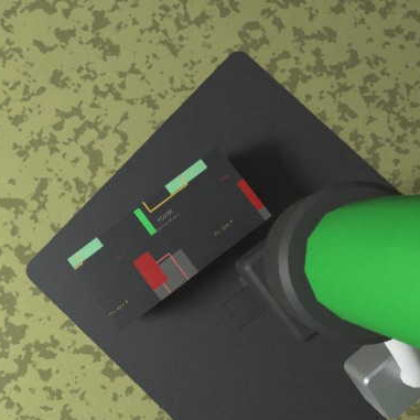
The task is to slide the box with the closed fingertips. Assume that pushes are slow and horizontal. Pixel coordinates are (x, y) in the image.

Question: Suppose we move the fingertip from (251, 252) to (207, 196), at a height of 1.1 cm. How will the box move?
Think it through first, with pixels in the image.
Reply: In the image, it goes mostly up.
The center of mass is at (170, 238).
The push's line passes right of the center of mass.
Pushing up, right of the center of mass, turns it counterclockwise.
Answer: It slides, and turns counterclockwise by about 35° (seen from above).
